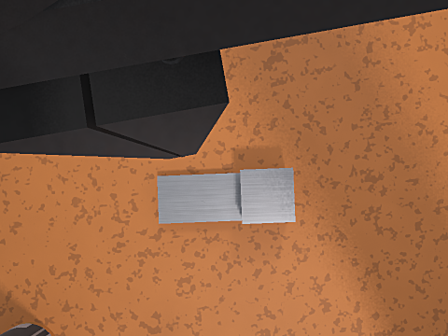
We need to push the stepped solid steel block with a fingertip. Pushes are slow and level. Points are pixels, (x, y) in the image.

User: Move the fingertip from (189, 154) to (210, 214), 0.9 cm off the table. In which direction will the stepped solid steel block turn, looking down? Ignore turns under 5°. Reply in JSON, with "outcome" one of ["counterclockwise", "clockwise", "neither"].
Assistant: {"outcome": "counterclockwise"}
